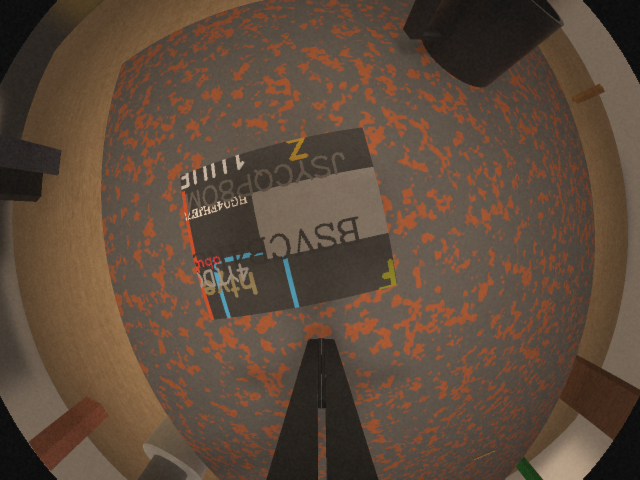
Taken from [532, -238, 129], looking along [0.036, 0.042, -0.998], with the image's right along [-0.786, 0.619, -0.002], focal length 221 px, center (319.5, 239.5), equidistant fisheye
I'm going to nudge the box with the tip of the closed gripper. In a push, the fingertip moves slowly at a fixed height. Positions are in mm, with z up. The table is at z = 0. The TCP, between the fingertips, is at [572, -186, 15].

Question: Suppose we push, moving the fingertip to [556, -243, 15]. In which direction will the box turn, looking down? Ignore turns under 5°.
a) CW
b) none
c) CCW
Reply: a
